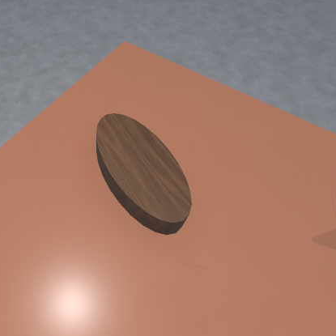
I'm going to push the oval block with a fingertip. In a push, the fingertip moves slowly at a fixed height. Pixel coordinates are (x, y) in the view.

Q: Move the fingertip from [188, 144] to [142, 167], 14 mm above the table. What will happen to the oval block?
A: It slides along with almost no turn.
